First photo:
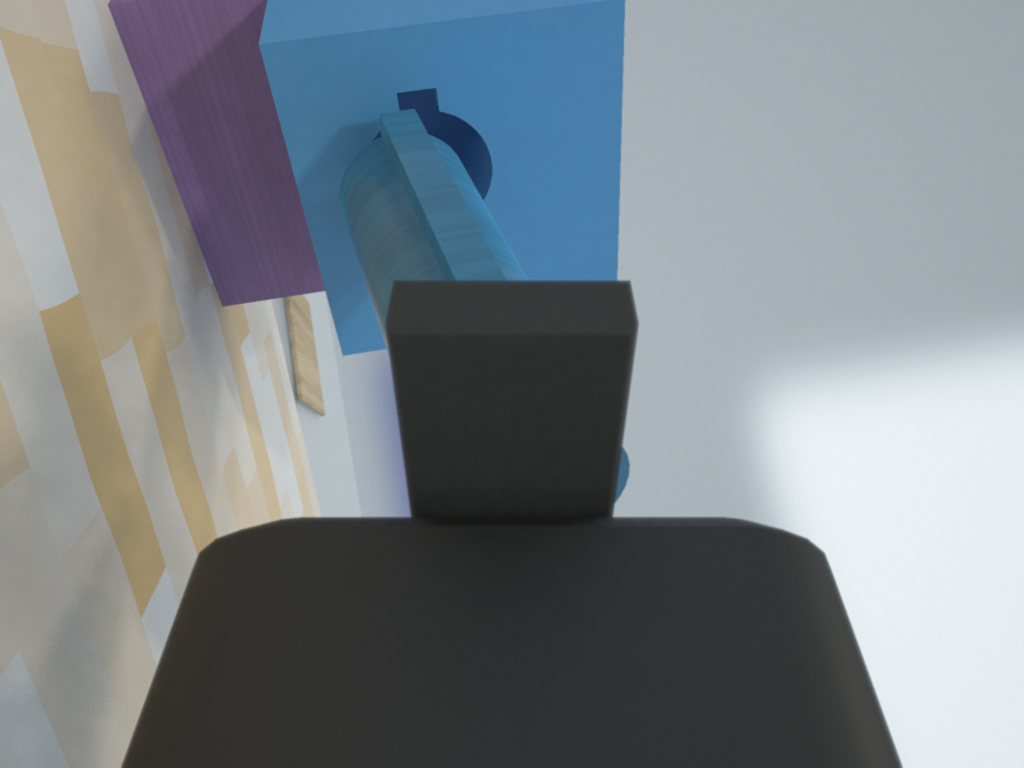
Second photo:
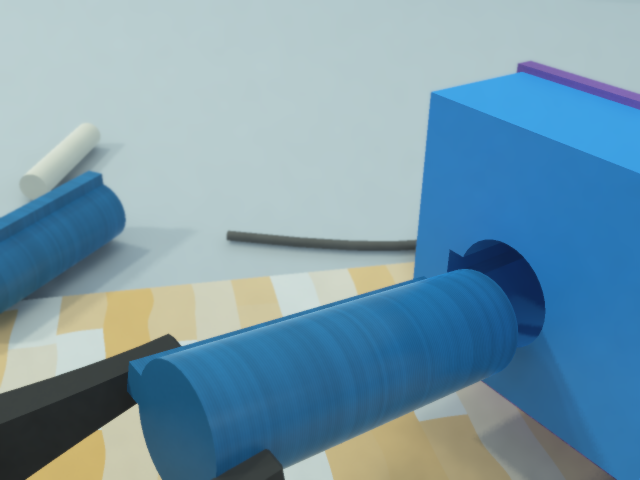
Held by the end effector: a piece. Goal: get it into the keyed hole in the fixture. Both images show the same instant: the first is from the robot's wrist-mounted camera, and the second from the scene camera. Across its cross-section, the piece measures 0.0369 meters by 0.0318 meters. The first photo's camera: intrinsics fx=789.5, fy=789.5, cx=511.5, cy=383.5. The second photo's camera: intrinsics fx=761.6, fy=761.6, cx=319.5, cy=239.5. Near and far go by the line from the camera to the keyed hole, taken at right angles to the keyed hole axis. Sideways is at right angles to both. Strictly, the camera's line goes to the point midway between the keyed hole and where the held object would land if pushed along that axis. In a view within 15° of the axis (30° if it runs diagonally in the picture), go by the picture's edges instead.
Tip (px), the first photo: [404, 192]
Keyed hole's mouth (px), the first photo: [428, 174]
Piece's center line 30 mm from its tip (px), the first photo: [434, 261]
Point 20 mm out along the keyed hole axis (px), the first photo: [436, 211]
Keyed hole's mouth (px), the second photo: [499, 293]
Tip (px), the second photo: [472, 322]
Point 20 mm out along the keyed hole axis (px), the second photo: [450, 315]
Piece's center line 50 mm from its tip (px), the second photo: [344, 369]
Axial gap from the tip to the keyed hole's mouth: 10 mm
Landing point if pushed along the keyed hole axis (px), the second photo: [494, 312]
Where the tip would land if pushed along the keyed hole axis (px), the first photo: [401, 175]
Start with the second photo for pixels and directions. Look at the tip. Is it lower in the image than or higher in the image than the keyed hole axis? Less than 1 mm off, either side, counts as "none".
Lower
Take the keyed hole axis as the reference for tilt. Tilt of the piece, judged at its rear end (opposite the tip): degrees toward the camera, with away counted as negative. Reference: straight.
9°
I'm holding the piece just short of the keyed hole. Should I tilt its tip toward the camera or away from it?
Toward the camera.
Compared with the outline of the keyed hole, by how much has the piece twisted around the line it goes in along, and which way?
Clockwise, 4°.
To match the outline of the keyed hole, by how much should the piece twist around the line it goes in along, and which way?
Anticlockwise, 4°.
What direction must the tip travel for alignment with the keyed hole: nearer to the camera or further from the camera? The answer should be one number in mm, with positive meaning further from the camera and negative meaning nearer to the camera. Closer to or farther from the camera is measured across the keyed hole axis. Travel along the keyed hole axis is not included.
-5
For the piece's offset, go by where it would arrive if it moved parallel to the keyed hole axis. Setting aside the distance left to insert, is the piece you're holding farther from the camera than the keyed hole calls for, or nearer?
Farther
